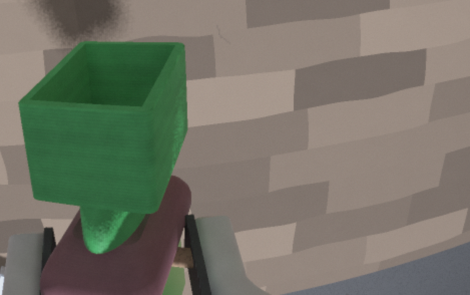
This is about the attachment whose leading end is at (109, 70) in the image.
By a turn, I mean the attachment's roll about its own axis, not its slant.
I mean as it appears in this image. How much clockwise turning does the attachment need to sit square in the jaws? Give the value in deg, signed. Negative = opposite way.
-19.5
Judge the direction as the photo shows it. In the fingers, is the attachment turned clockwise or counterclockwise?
Clockwise
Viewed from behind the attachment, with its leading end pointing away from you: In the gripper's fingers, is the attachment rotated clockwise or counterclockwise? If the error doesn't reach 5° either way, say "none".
Counterclockwise
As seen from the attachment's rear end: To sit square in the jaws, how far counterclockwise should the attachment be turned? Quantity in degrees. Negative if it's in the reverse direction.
-19.5
